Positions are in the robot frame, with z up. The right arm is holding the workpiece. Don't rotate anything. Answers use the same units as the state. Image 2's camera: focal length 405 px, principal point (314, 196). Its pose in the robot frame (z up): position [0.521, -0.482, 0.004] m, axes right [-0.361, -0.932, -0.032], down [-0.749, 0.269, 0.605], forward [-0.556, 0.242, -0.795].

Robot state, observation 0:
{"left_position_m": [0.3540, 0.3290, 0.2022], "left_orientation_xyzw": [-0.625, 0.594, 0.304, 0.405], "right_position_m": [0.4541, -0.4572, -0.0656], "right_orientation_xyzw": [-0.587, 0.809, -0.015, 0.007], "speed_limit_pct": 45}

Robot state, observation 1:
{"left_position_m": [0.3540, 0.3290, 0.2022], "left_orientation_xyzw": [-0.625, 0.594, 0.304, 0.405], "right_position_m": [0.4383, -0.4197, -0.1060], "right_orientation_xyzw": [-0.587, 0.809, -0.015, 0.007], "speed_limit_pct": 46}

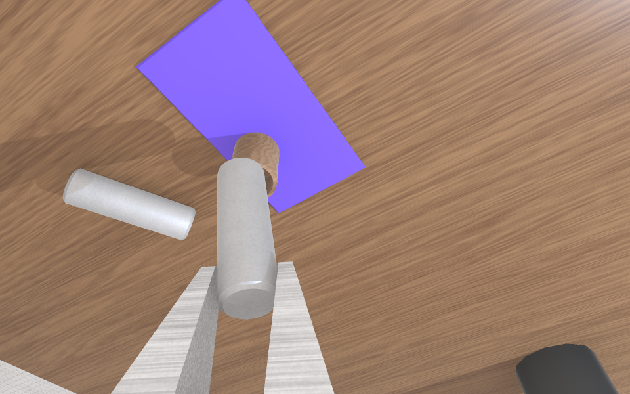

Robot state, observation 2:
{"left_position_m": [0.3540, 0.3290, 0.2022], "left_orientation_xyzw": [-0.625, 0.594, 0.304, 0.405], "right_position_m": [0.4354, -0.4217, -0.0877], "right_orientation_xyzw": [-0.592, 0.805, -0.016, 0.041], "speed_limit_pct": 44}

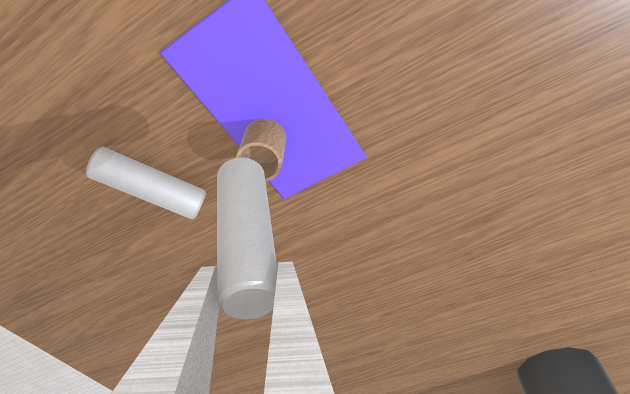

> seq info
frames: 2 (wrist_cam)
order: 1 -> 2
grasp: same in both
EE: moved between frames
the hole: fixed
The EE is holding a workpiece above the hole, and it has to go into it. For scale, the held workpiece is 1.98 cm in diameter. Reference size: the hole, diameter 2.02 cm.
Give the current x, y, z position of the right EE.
[0.4354, -0.4217, -0.0877]

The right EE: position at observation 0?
[0.4541, -0.4572, -0.0656]

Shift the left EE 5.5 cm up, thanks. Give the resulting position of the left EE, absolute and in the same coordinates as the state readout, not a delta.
[0.3540, 0.3290, 0.2572]
